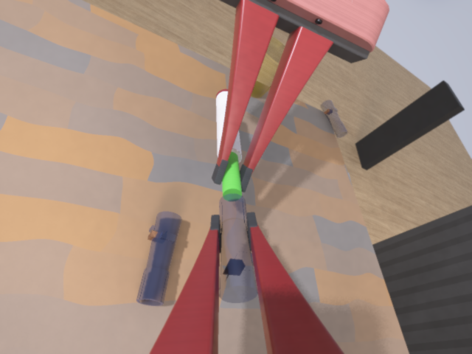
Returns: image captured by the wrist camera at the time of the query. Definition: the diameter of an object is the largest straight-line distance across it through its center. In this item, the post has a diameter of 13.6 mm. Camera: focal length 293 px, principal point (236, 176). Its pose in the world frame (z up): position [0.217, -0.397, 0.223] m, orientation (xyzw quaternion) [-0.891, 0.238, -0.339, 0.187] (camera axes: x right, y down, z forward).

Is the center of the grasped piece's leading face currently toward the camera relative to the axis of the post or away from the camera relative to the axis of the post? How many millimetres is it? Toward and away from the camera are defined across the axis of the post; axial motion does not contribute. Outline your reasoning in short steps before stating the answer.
Leading end at (232, 202), post at (232, 195)
Gap along the axis ≈ 5.0 mm
Pushed straight on, it lands at (231, 196)
Its miss has a component of 1.7 px away from the camera
Scale that way ≈ 0.96 px/mm
Offset = 1.7 / 0.96 = 1.8 mm
Answer: away, 1.8 mm

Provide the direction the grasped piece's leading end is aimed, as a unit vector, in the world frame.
[0.67, 0.72, -0.20]

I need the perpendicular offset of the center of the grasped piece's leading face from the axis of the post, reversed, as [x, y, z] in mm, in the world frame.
[-0.2, 0.7, 1.6]

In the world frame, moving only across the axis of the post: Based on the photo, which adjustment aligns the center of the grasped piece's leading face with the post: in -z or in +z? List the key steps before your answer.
Move right ≈ 0.4 mm, along [0.69, -0.49, 0.54]
Move away from the camera ≈ -1.7 mm, along [0.29, -0.49, -0.82]
z: 0.4 × 0.54 + -1.7 × -0.82 = 1.6 mm
Answer: +z

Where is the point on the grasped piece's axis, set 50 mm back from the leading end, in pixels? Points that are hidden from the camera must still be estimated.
(236, 267)

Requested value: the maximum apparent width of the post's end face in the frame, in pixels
19 px

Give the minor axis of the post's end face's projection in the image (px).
13 px

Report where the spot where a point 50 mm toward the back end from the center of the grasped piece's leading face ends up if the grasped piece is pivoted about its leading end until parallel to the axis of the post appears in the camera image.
(236, 267)

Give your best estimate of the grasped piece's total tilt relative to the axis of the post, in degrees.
0°
